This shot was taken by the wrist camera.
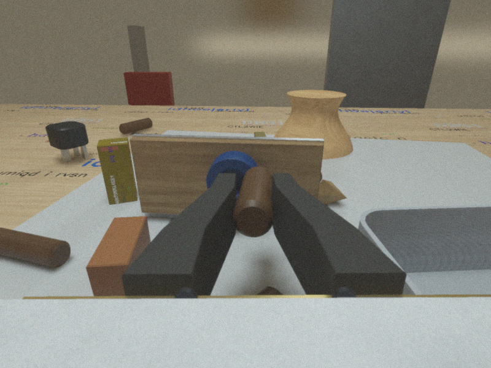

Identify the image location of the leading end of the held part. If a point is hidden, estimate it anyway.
(258, 179)
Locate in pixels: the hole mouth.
(232, 183)
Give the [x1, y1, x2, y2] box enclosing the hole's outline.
[218, 170, 245, 195]
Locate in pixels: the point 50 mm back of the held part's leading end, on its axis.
(253, 214)
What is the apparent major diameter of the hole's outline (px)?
28 px
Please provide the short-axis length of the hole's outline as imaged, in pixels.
25 px
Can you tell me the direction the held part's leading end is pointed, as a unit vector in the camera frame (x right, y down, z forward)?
[0.08, -0.32, 0.94]
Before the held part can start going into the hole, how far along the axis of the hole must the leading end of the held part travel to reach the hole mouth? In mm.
22.0 mm
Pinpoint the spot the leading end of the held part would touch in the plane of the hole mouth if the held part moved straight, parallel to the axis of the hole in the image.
(260, 166)
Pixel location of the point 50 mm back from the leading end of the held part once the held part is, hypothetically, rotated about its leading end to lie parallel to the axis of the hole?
(251, 226)
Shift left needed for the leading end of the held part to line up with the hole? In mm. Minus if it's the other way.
15.2
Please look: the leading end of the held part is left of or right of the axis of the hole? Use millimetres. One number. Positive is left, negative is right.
-15.2
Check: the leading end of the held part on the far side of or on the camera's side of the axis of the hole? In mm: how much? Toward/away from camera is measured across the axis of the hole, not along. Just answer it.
camera's side, 16.9 mm
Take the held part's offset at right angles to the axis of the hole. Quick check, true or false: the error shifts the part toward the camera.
True
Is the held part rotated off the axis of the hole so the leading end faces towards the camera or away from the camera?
away
